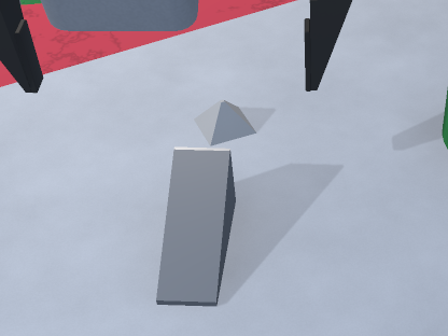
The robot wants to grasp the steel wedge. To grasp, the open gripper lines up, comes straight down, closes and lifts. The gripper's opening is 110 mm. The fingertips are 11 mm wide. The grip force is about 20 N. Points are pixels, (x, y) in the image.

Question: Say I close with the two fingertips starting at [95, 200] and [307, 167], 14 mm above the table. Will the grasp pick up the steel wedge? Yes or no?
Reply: Yes
